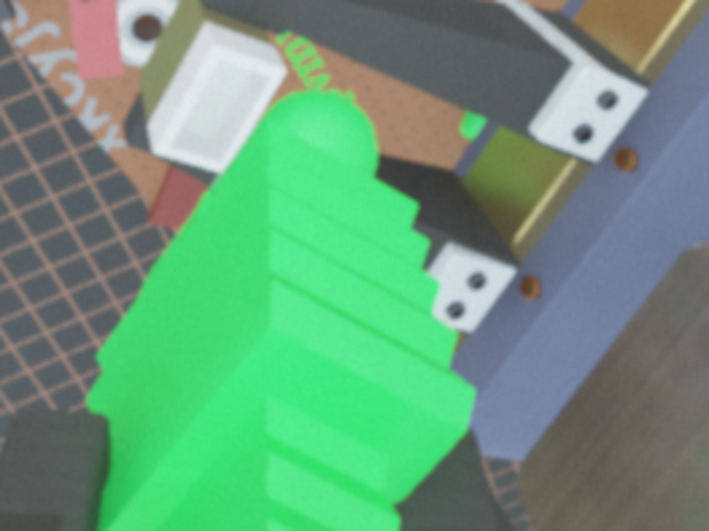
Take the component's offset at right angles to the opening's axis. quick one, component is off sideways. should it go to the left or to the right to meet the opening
to the left

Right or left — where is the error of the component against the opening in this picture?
Right

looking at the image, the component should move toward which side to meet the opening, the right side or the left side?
the left side

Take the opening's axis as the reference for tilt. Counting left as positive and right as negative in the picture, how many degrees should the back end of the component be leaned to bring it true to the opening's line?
-12.3°

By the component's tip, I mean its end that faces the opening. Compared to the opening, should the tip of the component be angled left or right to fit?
Left.

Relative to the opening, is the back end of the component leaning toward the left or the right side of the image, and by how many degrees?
Toward the left side, 12.3 degrees

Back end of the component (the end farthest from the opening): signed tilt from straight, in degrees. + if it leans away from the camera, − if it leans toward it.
-10.1°

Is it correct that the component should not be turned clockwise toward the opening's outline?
Yes
